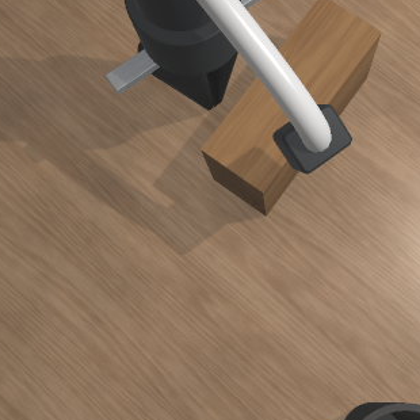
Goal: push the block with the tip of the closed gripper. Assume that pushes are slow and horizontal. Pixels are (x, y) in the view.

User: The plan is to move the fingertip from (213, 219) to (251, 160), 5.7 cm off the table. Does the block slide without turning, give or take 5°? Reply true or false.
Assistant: true
